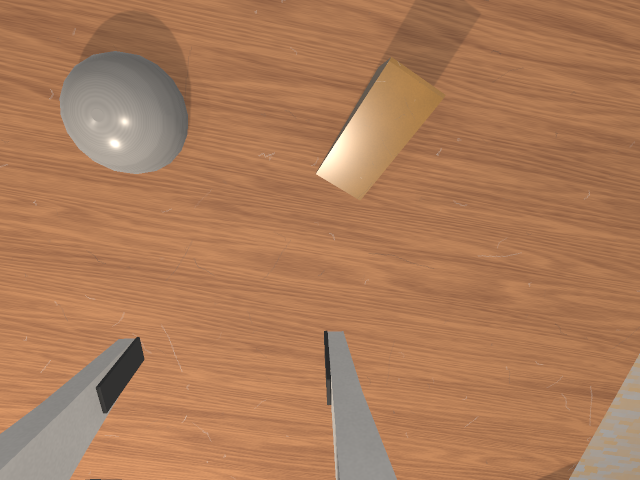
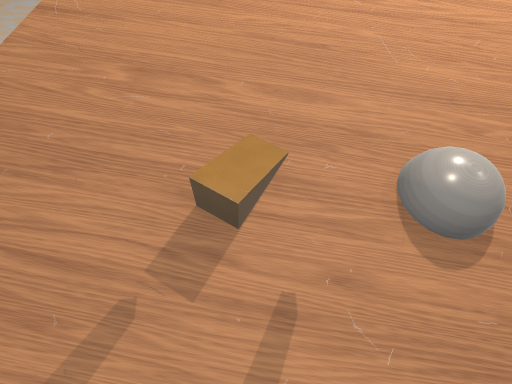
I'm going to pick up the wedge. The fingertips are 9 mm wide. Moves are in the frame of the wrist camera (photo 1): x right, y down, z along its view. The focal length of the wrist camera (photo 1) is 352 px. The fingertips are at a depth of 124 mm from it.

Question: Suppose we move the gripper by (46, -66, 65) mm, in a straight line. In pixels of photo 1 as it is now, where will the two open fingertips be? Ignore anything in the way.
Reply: (289, 187) and (408, 183)

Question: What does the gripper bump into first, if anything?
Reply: Nothing
